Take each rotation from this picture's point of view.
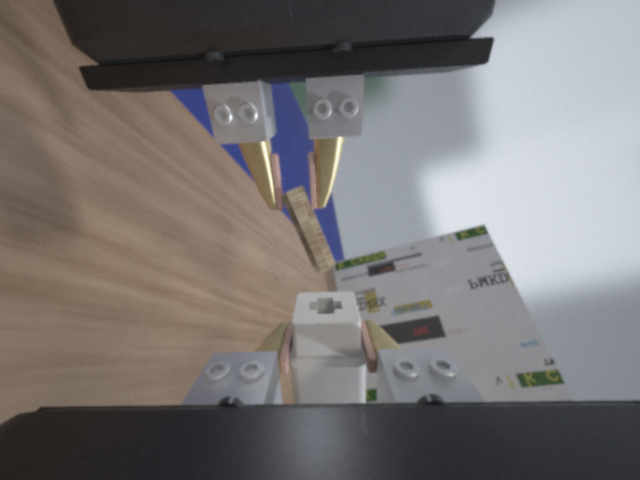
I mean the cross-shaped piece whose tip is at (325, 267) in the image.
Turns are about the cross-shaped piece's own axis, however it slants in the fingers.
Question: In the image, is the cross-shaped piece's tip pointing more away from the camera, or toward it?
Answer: Away
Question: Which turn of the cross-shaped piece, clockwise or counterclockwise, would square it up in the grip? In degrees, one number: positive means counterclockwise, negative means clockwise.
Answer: -3.5
